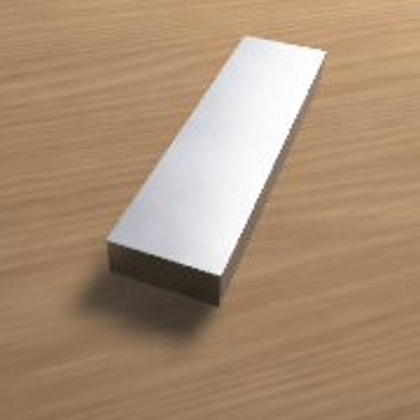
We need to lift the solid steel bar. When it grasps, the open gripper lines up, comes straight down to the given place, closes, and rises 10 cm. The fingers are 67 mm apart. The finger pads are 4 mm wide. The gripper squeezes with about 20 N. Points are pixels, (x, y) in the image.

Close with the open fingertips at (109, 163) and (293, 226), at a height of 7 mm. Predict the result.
It's held firmly, and lifts cleanly.
